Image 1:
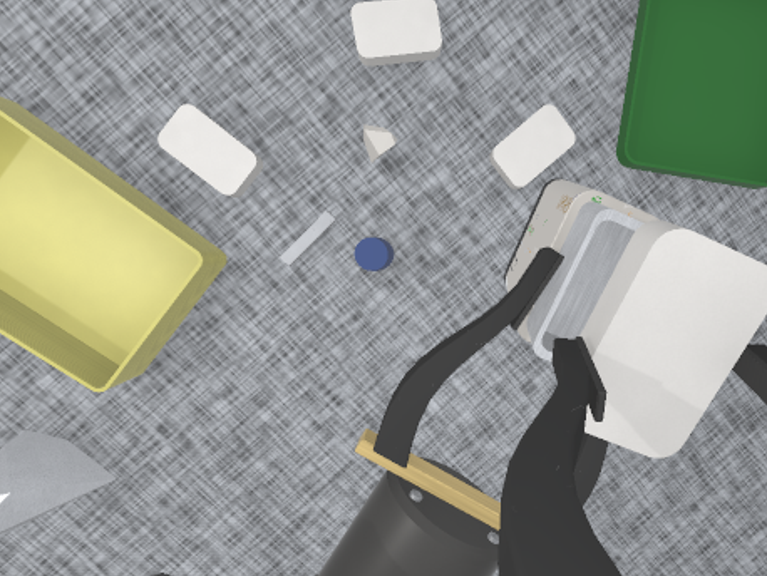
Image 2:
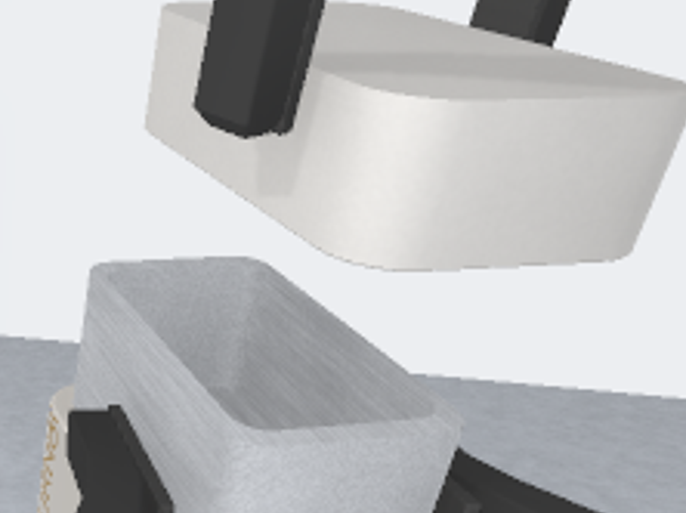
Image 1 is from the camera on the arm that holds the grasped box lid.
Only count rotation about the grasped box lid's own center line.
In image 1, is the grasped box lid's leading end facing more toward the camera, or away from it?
Away
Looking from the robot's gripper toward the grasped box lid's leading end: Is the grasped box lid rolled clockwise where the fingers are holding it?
Yes
